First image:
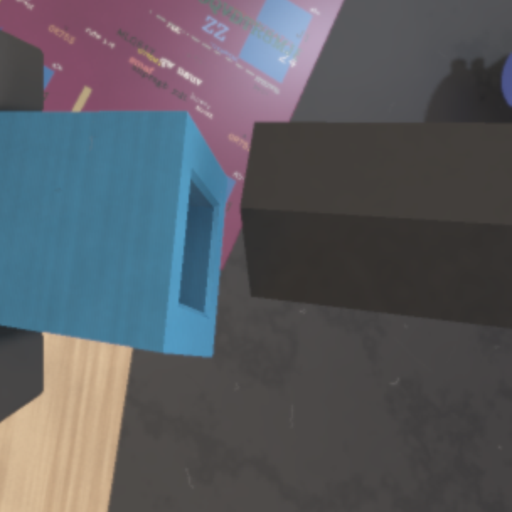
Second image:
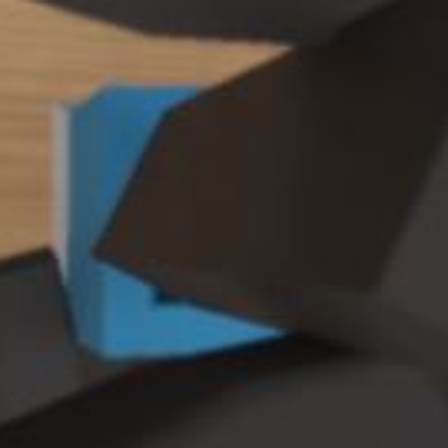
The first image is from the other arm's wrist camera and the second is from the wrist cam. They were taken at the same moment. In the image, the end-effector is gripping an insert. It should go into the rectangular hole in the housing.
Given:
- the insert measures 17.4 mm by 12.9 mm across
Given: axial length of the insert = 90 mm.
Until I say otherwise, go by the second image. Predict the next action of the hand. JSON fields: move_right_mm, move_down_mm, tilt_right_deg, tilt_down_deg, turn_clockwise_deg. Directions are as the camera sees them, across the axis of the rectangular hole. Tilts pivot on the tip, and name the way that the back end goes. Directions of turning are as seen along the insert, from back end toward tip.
{"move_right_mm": 5.3, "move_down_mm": 0.9, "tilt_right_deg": 0, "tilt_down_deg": 0, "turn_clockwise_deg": -27}

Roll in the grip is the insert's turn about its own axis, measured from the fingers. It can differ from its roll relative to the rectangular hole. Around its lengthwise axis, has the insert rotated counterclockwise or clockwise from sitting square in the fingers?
Clockwise
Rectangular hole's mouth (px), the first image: (201, 249)
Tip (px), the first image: (252, 211)
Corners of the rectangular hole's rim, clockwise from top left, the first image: (192, 173), (218, 207), (209, 313), (179, 301)
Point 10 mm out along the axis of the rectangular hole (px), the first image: (293, 258)
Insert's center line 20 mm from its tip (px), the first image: (457, 225)
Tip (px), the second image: (179, 208)
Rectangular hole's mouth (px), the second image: (216, 217)
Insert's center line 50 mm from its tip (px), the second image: (315, 197)
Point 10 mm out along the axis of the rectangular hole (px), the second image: (238, 216)
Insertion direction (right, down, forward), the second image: [-0.28, 0.11, 0.95]
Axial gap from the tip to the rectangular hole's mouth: 5.3 mm
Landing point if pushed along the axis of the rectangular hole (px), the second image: (170, 209)
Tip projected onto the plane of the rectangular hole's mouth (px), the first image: (206, 208)

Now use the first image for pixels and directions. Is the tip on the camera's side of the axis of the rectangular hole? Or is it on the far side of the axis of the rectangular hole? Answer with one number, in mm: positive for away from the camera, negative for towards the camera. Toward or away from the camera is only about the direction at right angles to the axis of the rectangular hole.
+1.8
